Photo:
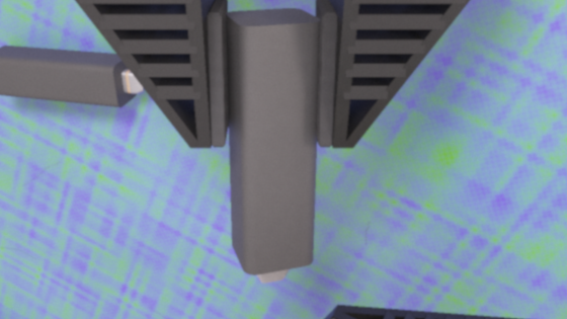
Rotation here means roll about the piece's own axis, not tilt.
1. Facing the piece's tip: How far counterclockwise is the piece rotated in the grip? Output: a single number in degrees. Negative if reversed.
-17
